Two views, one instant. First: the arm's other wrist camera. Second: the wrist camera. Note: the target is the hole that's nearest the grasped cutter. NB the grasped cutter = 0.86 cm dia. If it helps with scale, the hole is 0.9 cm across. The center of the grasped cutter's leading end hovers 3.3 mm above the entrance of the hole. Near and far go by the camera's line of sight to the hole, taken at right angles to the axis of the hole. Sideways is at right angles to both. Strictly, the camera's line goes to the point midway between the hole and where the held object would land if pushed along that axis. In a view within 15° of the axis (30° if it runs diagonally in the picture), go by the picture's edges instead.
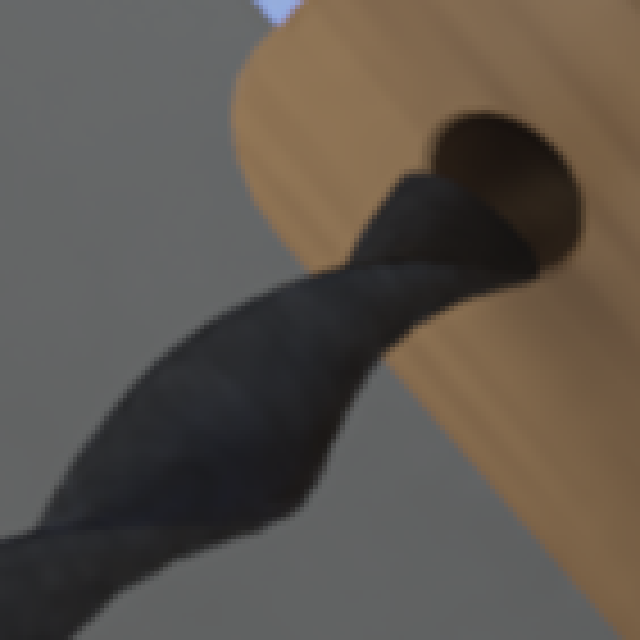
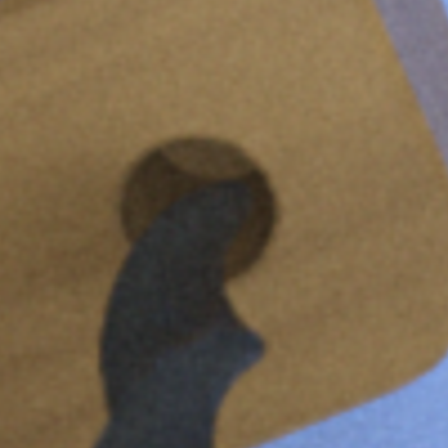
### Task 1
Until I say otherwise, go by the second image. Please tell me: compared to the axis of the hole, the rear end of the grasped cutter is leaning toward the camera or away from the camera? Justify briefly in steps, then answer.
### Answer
Leading end at [192, 233]
20 mm back along its center line: [180, 376]
If it were straight, that would be at [168, 361]
The difference has a component of 12.2 px away from the camera
At about 18.54 px/mm, that's 12.2 / 18.54 = 0.7 mm
Its rear end leans asin(0.7 / 20) = 2° that way, so its leading end points toward the camera
Answer: Away
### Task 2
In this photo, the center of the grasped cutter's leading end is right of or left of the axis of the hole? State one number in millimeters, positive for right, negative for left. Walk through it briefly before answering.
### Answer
Leading end at [192, 233], hole at [196, 215]
Gap along the axis ≈ 3.3 mm
Pushed straight in, it lands at [196, 215]
Its miss has a component of 0.5 px left
Scale that way ≈ 17.46 px/mm
Offset = 0.5 / 17.46 = 0.0 mm
Answer: 0.0
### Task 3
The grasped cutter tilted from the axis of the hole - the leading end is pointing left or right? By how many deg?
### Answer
Left, 2°
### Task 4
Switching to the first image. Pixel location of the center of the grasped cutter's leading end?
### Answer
[469, 227]
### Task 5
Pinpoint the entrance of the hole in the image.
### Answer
[502, 197]
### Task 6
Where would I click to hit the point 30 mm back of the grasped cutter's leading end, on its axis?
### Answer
[71, 571]
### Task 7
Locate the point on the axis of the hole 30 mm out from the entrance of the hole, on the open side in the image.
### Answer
[114, 541]
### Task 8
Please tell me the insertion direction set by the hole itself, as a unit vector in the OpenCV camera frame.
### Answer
[0.44, -0.46, 0.77]
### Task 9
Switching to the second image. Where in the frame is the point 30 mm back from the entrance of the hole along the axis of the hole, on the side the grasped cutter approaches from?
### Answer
[159, 412]
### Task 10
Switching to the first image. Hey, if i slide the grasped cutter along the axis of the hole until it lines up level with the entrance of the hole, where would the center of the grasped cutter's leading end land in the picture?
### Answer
[502, 197]
